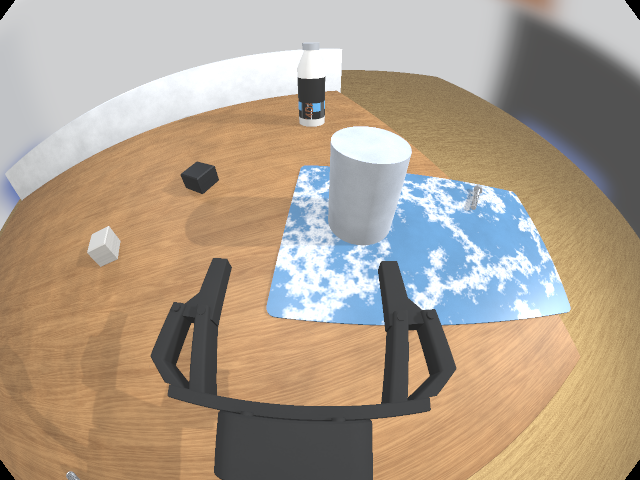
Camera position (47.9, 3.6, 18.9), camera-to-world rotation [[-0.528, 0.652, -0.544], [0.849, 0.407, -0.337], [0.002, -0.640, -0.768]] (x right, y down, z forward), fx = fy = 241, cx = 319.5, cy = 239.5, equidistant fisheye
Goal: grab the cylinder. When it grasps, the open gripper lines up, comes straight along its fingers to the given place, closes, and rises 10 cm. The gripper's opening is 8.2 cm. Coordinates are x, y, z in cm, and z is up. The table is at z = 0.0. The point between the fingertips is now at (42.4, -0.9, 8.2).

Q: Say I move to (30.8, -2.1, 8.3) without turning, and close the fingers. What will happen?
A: It's held firmly, and lifts cleanly.

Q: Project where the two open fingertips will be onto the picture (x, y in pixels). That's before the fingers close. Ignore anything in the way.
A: (320, 159) and (414, 164)

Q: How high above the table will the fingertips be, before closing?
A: 8.3 cm
